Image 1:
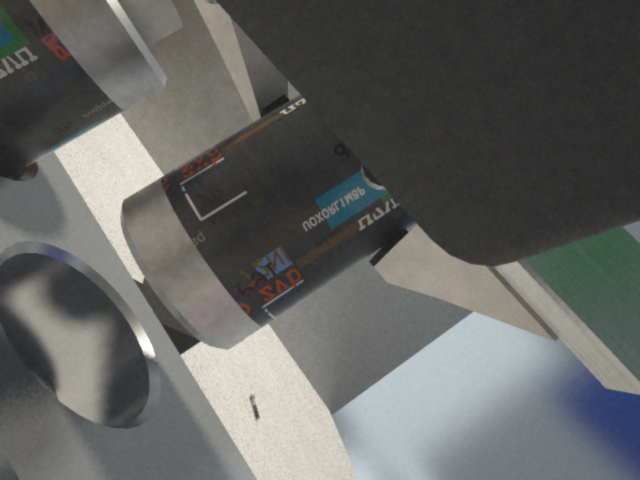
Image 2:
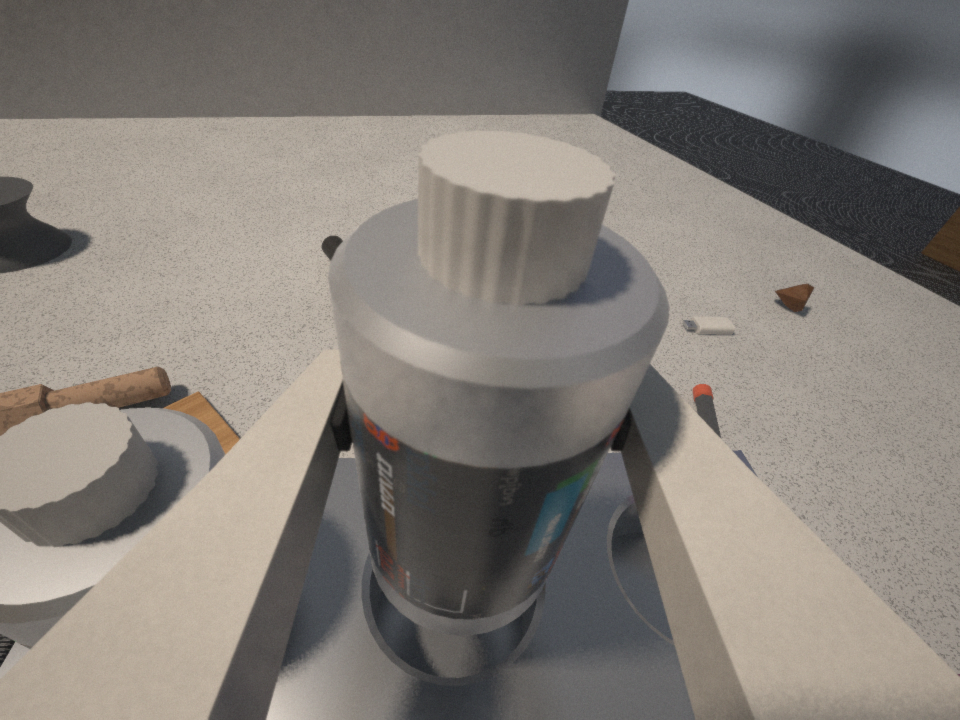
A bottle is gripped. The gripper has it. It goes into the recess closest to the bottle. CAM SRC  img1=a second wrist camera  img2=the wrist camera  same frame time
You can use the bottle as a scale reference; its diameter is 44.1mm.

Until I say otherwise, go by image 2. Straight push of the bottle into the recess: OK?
Yes. It's lined up and straight, so guide it straight in.
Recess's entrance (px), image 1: [92, 329]
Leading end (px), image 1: [176, 277]
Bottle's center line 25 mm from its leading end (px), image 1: [261, 223]
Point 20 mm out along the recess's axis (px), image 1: [165, 282]
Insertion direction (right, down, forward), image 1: [-0.83, 0.55, -0.11]
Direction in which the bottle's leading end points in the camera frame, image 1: [-0.83, 0.54, -0.12]
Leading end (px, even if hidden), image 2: [462, 537]
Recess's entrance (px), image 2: [455, 575]
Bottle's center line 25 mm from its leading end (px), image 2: [470, 480]
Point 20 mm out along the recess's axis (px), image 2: [459, 542]
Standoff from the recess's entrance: 22.9 mm
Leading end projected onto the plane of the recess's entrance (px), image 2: [456, 575]
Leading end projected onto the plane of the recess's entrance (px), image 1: [93, 330]
